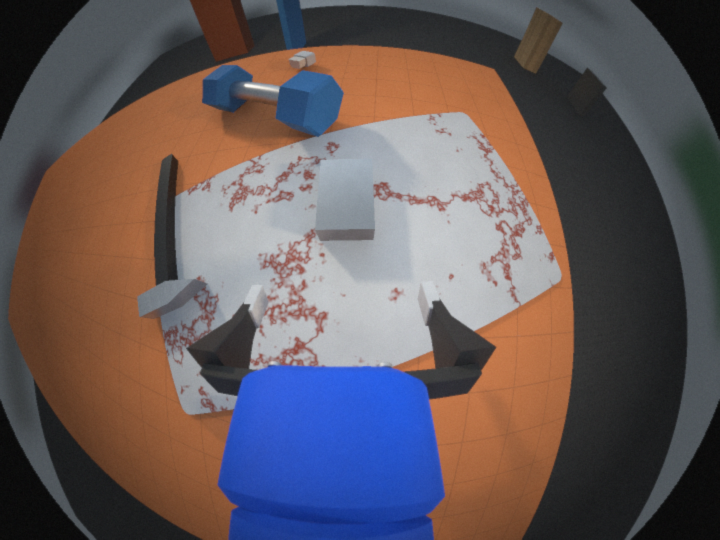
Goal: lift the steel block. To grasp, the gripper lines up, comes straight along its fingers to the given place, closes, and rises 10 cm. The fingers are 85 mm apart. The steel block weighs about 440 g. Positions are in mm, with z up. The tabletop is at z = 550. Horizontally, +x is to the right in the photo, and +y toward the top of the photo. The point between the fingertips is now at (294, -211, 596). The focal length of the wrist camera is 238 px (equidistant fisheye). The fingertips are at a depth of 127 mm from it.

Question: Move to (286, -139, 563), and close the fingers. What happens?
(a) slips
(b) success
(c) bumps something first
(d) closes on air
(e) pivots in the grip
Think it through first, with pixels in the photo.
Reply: Open fingertips: (282, 209) and (391, 204)
Their height above the table: 13 mm
Way in: clear.
The fingers overlap it by 20 mm from their tips.
Width at the pads: 42 mm
Once gripped, the pads press on it head-on.
Weight: about 440 g
Center of mass: (346, 198)
The pads can hold that.
Answer: b

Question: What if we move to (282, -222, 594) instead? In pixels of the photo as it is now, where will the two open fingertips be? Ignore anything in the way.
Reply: (247, 313) and (396, 312)

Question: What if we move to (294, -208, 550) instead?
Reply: (289, 300) and (403, 297)

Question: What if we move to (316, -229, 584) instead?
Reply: (307, 328) and (449, 323)
